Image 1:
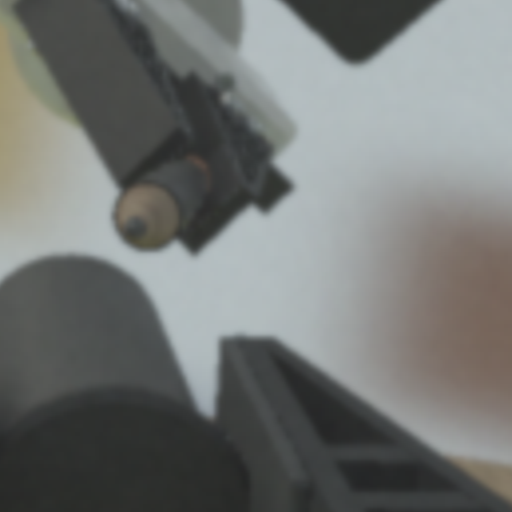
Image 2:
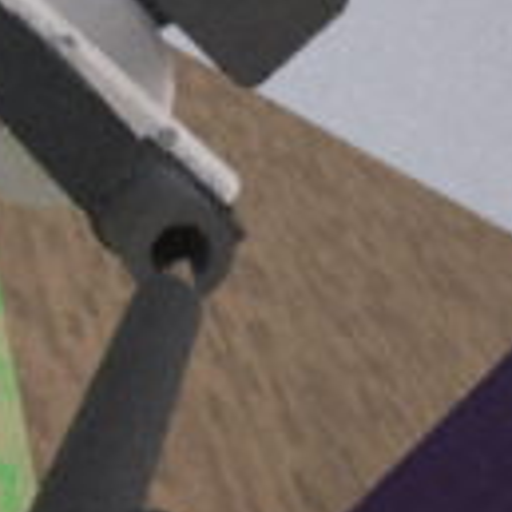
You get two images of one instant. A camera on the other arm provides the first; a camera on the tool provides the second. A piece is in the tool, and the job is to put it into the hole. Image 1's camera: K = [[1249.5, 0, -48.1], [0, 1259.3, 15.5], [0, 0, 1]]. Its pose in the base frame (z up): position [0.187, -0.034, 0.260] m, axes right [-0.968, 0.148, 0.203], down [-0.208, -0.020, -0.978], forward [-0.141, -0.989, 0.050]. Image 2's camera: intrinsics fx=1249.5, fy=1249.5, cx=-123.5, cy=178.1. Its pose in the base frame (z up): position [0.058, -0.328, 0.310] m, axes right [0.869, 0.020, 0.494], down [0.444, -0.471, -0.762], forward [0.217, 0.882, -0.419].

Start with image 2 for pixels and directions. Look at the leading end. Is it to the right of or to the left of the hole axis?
left

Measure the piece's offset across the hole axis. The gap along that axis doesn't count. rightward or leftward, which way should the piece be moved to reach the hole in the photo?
rightward

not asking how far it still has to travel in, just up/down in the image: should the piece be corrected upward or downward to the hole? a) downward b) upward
a

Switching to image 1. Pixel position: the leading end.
(130, 232)

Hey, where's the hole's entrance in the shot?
(67, 345)

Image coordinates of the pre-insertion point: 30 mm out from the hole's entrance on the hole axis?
(41, 231)

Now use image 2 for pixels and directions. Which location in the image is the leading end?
(185, 260)

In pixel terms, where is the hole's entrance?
(180, 253)

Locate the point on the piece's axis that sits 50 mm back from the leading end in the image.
(131, 397)

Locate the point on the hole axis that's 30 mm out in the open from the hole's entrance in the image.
(233, 317)

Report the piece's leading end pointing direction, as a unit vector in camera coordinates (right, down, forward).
[0.34, -0.24, 0.91]

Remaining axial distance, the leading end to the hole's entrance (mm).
26.6 mm

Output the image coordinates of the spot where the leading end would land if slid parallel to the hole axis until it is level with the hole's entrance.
(144, 210)

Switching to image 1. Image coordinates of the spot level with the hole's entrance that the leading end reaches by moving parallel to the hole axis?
(173, 332)
